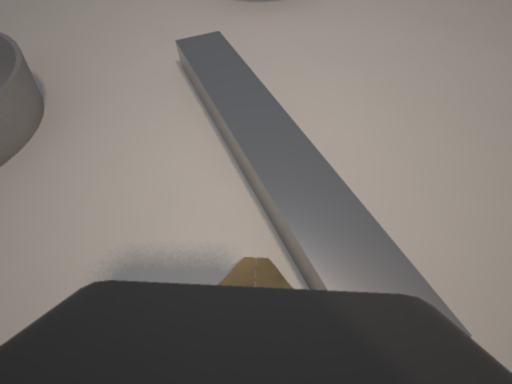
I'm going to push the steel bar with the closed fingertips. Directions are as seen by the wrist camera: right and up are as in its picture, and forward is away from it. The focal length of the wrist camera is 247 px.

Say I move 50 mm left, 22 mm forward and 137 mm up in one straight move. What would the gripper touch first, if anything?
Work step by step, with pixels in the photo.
Path of the gripper's tip: (256, 263) to (172, 25)
Height above the table: 5 mm to 59 mm
Nothing is in the way.
Answer: Nothing
